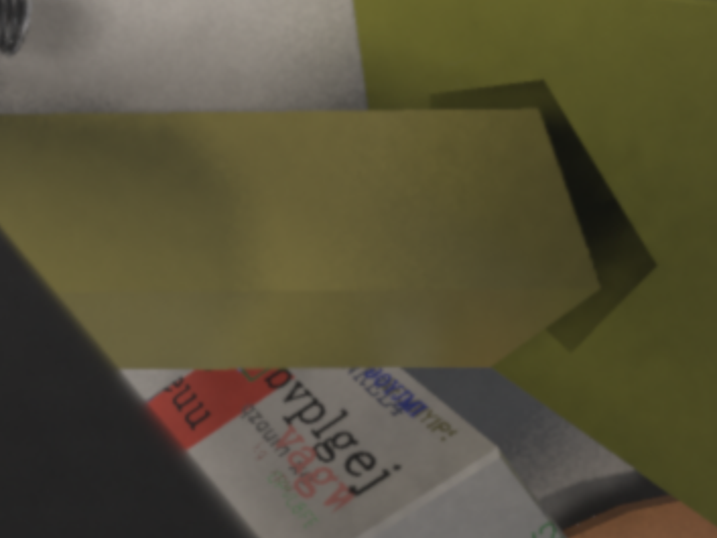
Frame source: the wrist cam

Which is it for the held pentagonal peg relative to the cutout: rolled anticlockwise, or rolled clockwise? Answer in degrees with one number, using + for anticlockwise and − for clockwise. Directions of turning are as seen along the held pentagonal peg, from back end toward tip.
-1

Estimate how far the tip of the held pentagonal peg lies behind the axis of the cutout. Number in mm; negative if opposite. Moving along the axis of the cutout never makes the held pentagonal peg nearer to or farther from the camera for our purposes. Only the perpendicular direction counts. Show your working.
Tip at (488, 225), cutout at (520, 204)
Gap along the axis ≈ 5.4 mm
Pushed straight in, it lands at (532, 215)
Its miss has a component of 6.6 px toward the viewer
Scale that way ≈ 5.13 px/mm
Offset = 6.6 / 5.13 = 1.3 mm
Final answer: -1.3

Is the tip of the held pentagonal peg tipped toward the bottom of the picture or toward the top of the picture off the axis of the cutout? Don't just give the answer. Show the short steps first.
Tip at (488, 225)
50 mm back along its center line: (87, 228)
If it were straight, that would be at (92, 316)
The difference has a component of 85.4 px toward the top of the picture
At about 8.18 px/mm, that's 85.4 / 8.18 = 10.4 mm
Its back end leans asin(10.4 / 50) = 12° that way, so its tip points toward the bottom of the picture
Final answer: down

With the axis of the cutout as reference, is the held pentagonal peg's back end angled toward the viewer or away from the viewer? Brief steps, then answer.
If it were straight, the held pentagonal peg would be seen about 60° from end-on
It's seen about 53° from end-on
Its back end leans 60 - 53 = 7° toward the viewer, so its tip points away from the viewer
Final answer: toward
